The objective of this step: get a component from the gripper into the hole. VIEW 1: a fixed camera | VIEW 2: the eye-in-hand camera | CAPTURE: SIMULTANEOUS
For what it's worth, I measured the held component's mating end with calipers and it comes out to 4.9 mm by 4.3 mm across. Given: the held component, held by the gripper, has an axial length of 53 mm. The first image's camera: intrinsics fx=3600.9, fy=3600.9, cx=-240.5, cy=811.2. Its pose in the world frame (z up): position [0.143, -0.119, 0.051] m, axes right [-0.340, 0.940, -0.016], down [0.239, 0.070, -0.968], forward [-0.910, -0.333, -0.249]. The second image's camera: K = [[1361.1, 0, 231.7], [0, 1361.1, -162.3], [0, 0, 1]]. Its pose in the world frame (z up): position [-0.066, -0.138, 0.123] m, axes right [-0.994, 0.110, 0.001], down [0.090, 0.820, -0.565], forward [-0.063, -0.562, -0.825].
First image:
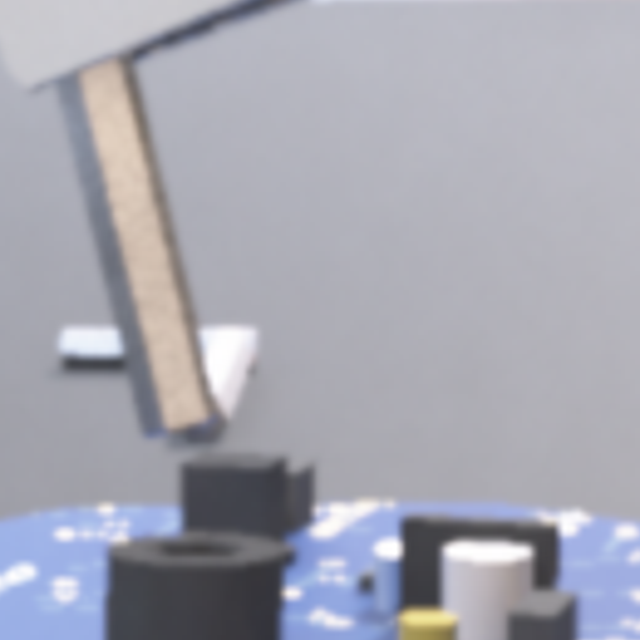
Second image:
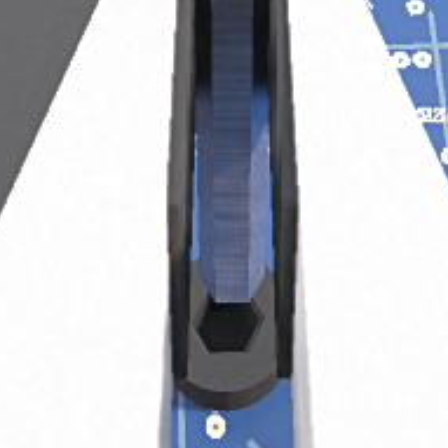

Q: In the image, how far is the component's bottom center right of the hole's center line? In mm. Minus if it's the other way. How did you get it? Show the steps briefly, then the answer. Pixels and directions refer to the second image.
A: Bottom at (232, 279), hole at (225, 320)
Gap along the axis ≈ 7.2 mm
Pushed straight in, it lands at (232, 305)
Its miss has a component of 6.5 px right
Scale that way ≈ 12.44 px/mm
Offset = 6.5 / 12.44 = 0.5 mm
Answer: 0.5
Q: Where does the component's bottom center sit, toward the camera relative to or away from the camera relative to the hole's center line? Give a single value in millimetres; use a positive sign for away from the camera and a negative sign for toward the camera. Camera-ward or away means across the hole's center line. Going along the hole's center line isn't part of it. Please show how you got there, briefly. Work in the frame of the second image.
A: The second image: bottom at (232, 279), hole at (225, 320)
The first image: bottom at (182, 429), hole at (195, 548)
Let g be the gap along the axis, d the offset away from the second image's camera, and s the offset to the right in the second image
s ≈ 0.5 mm
In the second image it looks 2.9 mm out along the axis: 0.26 g + 0.97 d - 0.01 s = 2.9
In the first image it looks 7.2 mm out along the axis: 0.98 g + 0.06 d + 0.17 s = 7.2
Solving: g = 7.2 mm, d = 1.1 mm
Answer: 1.1
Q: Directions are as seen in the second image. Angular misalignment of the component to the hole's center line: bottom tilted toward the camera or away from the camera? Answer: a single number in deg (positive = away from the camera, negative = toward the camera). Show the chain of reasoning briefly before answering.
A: If it were straight, the component would be seen about 16° from end-on
It's seen about 32° from end-on
Its rear end leans 32 - 16 = 16° away from the camera, so its bottom points toward the camera
Answer: -16
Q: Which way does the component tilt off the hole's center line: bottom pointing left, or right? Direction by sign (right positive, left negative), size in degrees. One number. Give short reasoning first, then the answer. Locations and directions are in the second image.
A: Bottom at (232, 279)
20 mm back along its center line: (232, 113)
If it were straight, that would be at (232, 186)
The difference has a component of 0.4 px right
At about 15.27 px/mm, that's 0.4 / 15.27 = 0.0 mm
Its rear end leans asin(0.0 / 20) = 0° that way
Answer: 0
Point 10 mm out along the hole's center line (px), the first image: (197, 384)
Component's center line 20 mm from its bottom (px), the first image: (102, 104)
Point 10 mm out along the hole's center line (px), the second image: (225, 283)
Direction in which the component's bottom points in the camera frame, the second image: [0.00, 0.76, 0.64]
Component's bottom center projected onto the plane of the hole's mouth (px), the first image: (180, 545)
